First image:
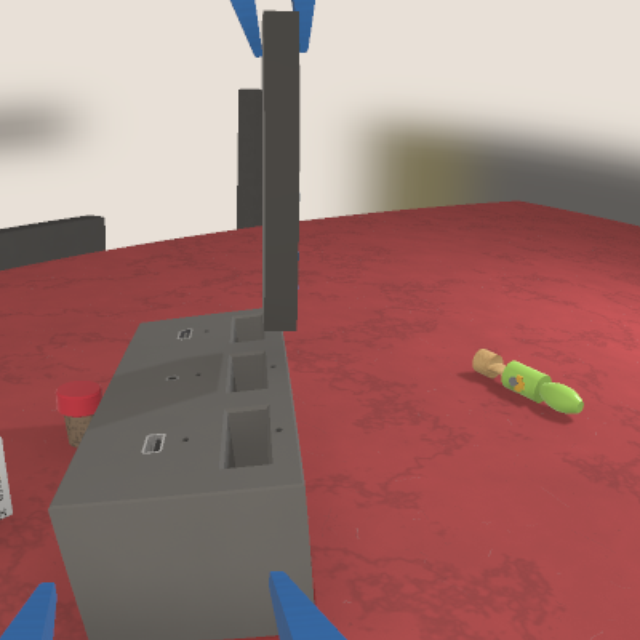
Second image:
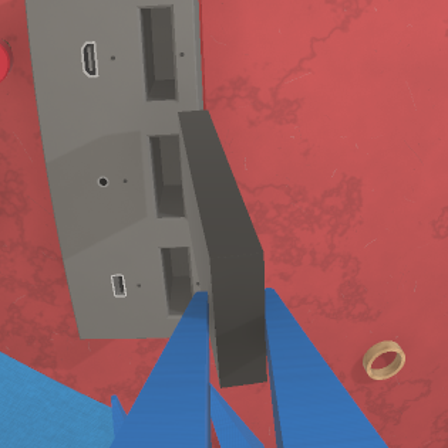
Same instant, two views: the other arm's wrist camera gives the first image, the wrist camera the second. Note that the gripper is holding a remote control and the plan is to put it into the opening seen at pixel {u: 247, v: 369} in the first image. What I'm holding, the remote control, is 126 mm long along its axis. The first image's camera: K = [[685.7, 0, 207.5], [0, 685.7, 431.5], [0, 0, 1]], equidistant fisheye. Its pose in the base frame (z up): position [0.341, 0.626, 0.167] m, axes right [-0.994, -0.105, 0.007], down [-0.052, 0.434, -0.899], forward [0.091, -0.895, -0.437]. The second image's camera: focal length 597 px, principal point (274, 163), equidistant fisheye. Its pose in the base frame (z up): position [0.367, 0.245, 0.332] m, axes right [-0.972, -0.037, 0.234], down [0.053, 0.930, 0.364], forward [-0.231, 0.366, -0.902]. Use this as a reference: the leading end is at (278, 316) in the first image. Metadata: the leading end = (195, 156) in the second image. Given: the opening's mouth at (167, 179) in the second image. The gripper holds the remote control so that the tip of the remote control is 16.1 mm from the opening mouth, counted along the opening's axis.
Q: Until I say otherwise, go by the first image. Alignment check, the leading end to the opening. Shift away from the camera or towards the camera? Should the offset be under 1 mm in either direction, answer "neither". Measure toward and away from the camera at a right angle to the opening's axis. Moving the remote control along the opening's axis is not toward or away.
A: Towards

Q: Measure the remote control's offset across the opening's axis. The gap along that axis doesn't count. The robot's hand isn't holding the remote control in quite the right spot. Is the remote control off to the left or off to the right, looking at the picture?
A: It's off to the right.

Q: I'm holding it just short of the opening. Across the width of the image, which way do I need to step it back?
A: To the left.

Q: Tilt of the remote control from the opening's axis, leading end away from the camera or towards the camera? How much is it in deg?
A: 0°

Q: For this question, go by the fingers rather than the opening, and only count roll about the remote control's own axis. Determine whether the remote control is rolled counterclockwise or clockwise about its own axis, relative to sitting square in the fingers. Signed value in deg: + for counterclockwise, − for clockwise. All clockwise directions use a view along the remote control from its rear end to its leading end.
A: 0

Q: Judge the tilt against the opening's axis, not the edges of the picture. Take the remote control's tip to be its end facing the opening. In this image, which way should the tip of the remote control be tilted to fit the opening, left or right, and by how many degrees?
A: Right, 7 degrees

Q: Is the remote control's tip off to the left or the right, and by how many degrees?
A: The left, 7°
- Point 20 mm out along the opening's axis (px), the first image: (241, 324)
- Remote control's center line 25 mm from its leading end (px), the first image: (279, 260)
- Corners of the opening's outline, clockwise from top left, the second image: (148, 137), (178, 136), (184, 218), (156, 219)
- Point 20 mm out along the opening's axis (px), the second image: (163, 196)
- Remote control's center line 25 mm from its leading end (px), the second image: (201, 177)
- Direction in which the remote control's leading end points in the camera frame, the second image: [-0.21, -0.36, 0.91]
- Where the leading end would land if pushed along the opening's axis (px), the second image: (196, 143)
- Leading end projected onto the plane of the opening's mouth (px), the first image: (282, 351)

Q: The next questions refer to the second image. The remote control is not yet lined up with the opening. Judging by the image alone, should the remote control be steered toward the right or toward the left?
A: Toward the left

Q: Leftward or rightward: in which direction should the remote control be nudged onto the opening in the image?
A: Leftward

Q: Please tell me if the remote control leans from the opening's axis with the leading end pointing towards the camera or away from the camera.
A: Away

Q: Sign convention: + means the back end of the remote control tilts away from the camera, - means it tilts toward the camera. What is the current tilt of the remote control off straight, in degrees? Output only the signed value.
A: -2
